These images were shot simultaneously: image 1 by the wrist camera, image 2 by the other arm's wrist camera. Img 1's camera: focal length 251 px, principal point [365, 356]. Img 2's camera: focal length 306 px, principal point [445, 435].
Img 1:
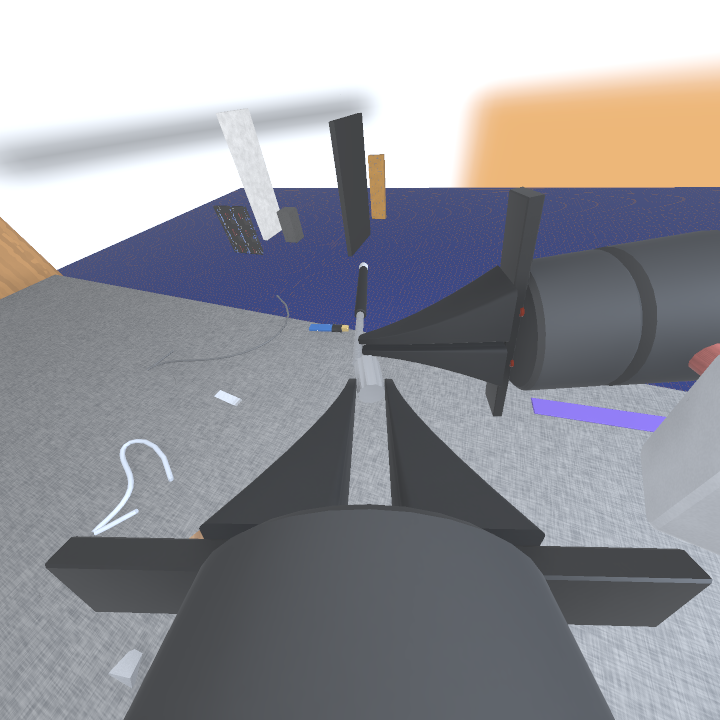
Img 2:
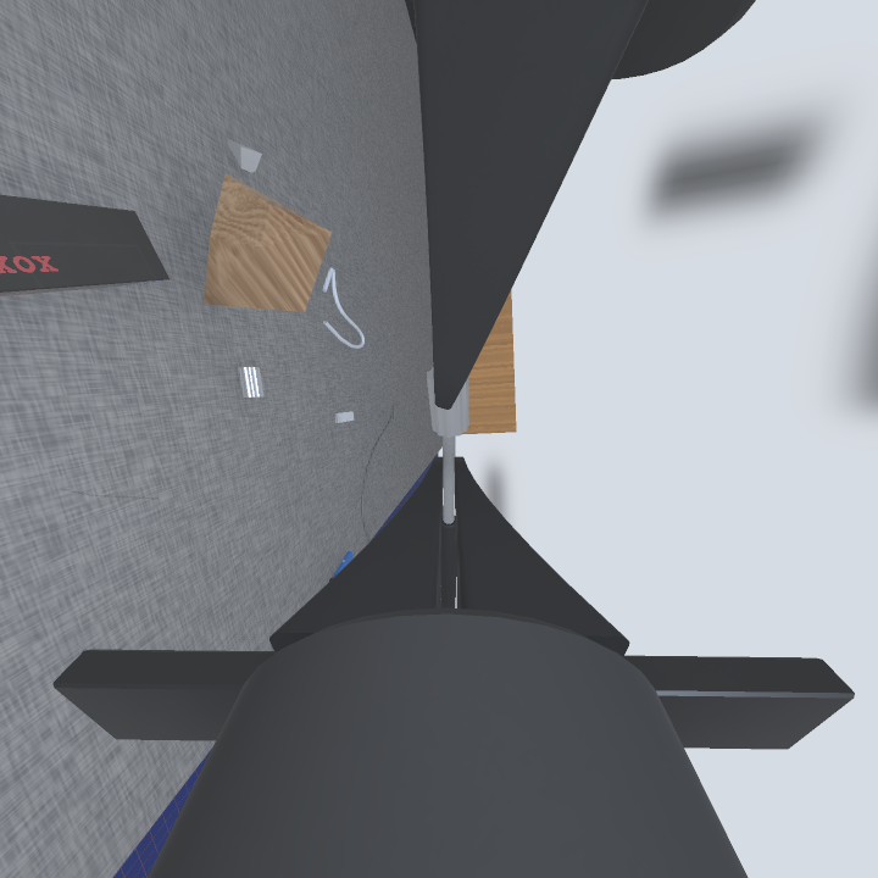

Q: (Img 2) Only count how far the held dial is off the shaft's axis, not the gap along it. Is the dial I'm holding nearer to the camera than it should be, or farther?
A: It's nearer than it should be.

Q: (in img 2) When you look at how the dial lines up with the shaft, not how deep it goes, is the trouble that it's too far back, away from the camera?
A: No

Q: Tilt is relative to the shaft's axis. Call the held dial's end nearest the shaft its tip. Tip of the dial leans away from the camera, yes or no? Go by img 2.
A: Yes
